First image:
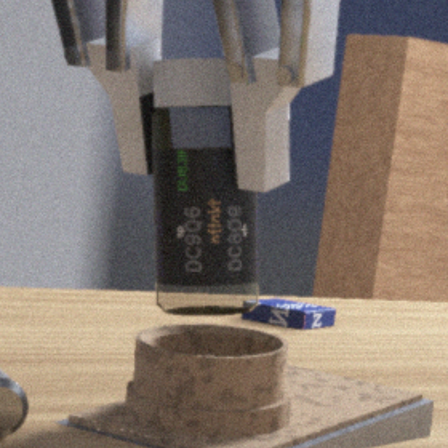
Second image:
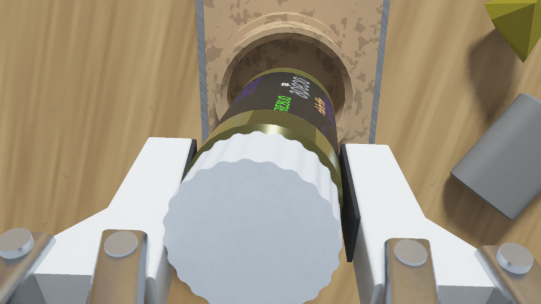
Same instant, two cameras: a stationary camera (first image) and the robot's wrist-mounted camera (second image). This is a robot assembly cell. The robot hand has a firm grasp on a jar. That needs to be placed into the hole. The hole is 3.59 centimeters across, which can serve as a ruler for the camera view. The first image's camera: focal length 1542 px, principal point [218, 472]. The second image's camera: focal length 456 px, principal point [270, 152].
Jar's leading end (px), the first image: [207, 310]
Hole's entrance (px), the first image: [212, 339]
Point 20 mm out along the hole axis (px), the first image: [215, 268]
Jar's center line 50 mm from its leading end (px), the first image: [204, 125]
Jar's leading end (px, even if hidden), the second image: [284, 115]
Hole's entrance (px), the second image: [286, 100]
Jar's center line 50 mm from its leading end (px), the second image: [264, 192]
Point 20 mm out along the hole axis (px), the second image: [288, 121]
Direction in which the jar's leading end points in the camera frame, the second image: [0.10, -0.35, 0.93]
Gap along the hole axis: 8.4 mm
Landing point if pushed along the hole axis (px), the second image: [283, 107]
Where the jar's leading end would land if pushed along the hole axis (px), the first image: [205, 340]
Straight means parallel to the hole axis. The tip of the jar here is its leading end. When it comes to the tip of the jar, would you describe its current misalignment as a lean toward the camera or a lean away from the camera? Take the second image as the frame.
Away
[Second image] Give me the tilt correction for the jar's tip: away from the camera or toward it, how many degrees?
Toward the camera, 2°
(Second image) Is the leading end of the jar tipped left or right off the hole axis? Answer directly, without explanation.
Right
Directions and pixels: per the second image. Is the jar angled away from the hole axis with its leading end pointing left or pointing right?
Right
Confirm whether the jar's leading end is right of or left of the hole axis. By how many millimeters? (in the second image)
Left, 0.9 mm
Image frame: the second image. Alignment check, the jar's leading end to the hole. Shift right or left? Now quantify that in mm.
Right, 0.9 mm
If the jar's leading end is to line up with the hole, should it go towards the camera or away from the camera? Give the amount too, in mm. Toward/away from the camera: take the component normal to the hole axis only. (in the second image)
Towards, 2.1 mm
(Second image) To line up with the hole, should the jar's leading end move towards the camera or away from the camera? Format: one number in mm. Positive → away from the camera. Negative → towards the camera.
-2.1
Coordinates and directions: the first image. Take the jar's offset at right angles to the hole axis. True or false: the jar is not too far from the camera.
True
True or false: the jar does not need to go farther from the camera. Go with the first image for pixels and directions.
False
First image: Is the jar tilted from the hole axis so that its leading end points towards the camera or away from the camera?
Towards
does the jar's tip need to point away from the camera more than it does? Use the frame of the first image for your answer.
yes
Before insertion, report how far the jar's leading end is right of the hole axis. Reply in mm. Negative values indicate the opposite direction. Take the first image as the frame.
-1.8
